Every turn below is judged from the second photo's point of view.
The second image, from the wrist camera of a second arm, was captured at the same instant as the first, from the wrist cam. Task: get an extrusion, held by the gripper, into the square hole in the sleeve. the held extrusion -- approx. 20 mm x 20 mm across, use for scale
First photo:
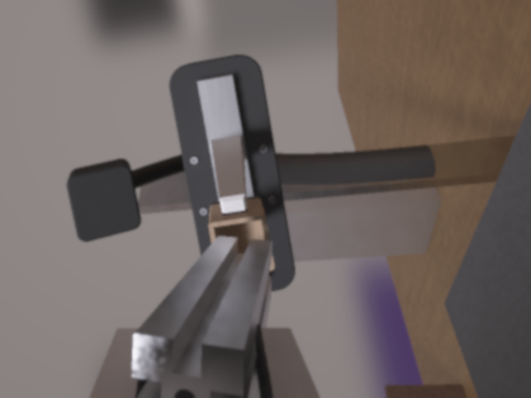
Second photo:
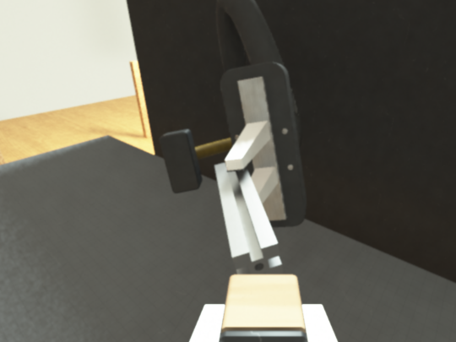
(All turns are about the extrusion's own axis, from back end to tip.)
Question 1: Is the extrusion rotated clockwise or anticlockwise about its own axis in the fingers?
anticlockwise
